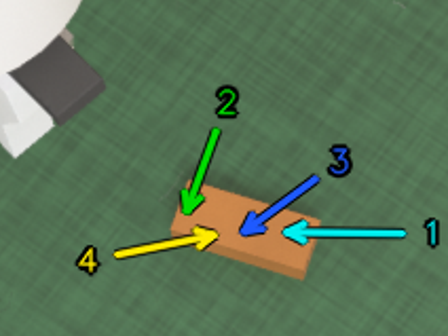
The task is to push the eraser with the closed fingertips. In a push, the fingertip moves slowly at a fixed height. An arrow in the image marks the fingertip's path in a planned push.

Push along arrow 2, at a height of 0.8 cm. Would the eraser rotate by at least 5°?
Yes.

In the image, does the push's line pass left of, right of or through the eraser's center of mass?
Left of it

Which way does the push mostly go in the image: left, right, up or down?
down
